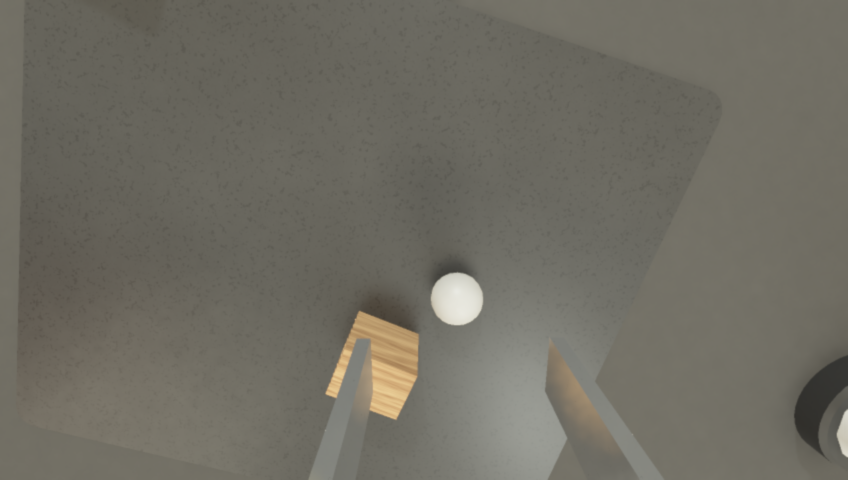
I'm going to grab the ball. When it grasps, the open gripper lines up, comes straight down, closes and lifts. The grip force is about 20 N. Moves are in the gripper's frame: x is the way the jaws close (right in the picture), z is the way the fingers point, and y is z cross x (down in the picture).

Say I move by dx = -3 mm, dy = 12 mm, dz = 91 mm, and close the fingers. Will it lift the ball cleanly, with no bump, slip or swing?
No.
